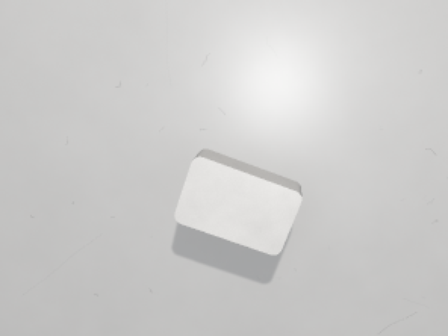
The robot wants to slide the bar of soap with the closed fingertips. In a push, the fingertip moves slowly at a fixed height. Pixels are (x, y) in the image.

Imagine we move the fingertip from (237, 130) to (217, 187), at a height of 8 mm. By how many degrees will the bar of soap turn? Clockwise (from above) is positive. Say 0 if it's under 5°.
-28
